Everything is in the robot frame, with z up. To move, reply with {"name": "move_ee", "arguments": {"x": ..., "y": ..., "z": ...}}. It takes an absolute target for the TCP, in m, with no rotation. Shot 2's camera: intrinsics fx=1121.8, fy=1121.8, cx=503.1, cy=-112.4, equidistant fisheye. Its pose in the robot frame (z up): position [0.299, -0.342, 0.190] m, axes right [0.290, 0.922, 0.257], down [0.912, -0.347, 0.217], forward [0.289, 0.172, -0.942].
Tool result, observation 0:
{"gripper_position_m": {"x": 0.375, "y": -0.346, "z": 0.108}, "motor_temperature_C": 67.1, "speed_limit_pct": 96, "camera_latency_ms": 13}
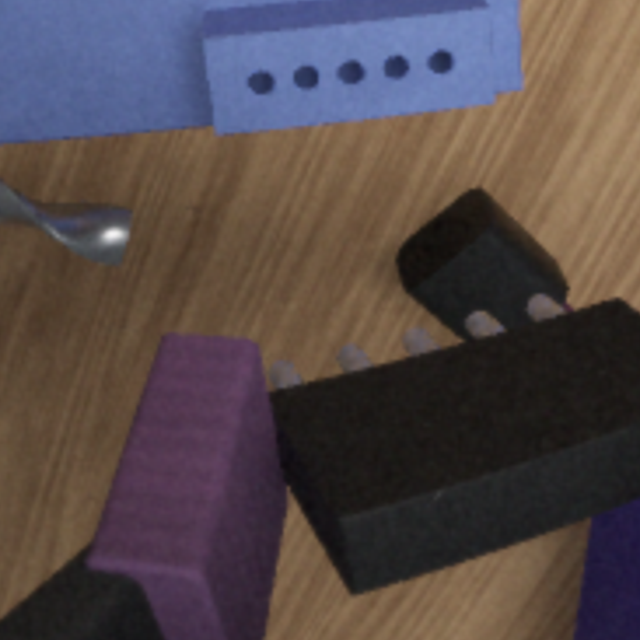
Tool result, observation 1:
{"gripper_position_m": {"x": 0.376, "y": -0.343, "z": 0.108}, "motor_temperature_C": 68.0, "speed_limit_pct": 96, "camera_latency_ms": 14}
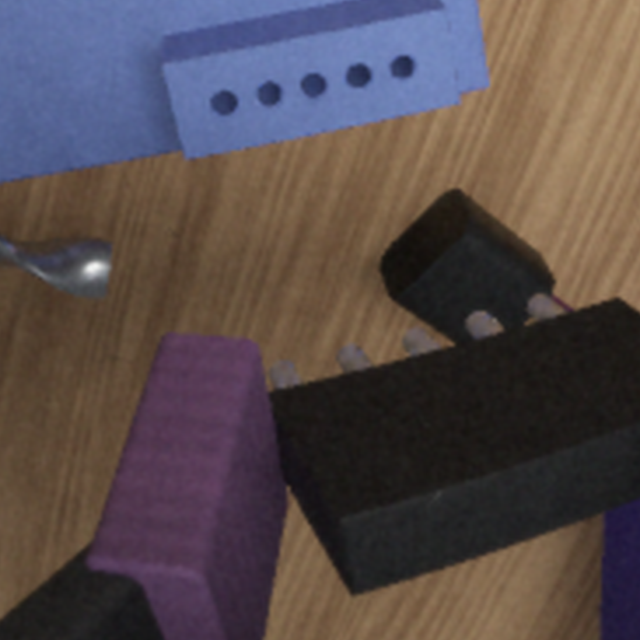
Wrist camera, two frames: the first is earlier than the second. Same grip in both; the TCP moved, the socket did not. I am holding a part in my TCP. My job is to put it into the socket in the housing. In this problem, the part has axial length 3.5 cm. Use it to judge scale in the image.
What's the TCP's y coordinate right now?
-0.343
